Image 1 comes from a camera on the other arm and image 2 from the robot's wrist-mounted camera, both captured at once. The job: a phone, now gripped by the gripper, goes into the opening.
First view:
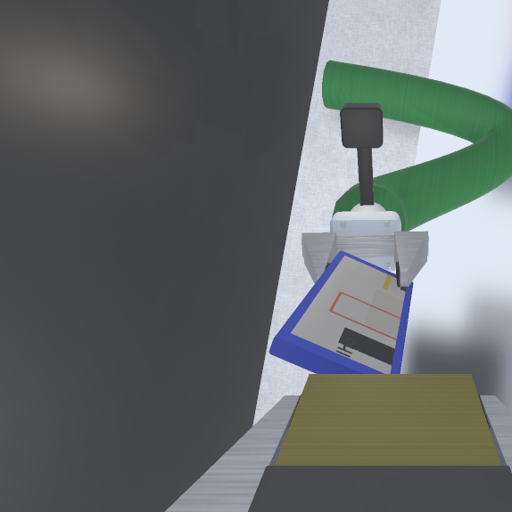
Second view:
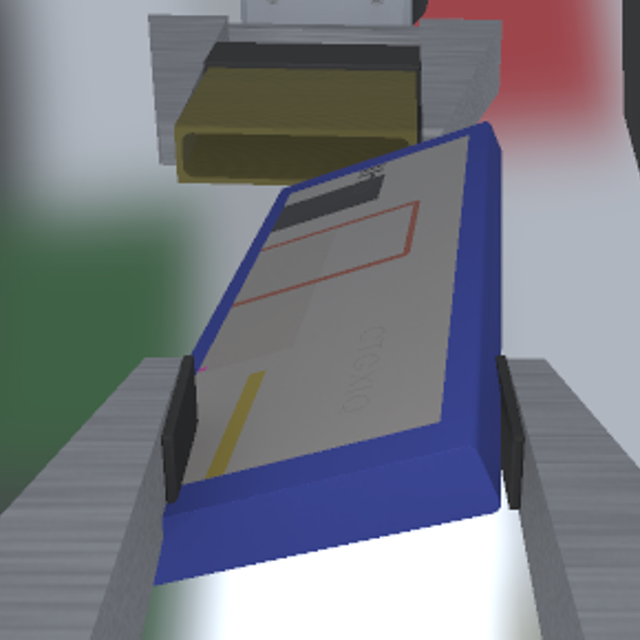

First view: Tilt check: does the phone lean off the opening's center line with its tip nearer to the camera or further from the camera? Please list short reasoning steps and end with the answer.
Tip at [333, 371]
50 mm back along its center line: [359, 307]
If it were straight, that would be at [349, 311]
The difference has a component of 6.0 px nearer to the camera
At about 1.71 px/mm, that's 6.0 / 1.71 = 3.5 mm
Its back end leans asin(3.5 / 50) = 4° that way, so its tip points further from the camera
Answer: Further

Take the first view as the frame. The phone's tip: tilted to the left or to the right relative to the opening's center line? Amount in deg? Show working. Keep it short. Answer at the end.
Tip at [333, 371]
50 mm back along its center line: [359, 307]
If it were straight, that would be at [349, 311]
The difference has a component of 9.6 px to the right
At about 1.89 px/mm, that's 9.6 / 1.89 = 5.1 mm
Its back end leans asin(5.1 / 50) = 6° that way, so its tip points to the left
Answer: 6° left

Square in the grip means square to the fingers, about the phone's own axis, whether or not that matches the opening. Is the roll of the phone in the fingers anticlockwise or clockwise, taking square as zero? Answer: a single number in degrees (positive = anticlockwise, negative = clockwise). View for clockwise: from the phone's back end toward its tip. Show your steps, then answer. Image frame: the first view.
Across its tip, its midline runs from [271, 344] to [394, 397]
Square in the fingers, that would run from [269, 366] to [399, 376]
So it's rolled about 23° anticlockwise
Answer: 23

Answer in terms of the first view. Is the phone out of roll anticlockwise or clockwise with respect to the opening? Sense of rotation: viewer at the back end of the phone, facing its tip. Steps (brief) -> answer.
Across its tip, its midline runs from [271, 344] to [394, 397]
Matched to the opening, that would run from [269, 366] to [399, 376]
So it's rolled about 23° anticlockwise
Answer: Anticlockwise

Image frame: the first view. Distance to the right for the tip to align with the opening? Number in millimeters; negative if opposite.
22.6

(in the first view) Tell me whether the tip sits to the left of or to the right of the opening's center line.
Left

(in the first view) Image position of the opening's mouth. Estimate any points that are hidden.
[390, 391]

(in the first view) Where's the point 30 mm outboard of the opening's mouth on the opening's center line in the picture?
[391, 345]

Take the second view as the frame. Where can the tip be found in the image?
[388, 173]

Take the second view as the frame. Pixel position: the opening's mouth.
[295, 157]

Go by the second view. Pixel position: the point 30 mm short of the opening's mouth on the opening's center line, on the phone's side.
[277, 226]

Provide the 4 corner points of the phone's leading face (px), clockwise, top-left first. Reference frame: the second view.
[278, 189], [489, 119], [504, 156], [294, 223]

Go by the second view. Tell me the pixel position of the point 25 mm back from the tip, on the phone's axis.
[371, 227]

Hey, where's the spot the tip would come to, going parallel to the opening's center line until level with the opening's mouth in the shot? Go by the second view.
[389, 153]

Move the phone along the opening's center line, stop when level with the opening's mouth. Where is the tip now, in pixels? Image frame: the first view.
[328, 387]
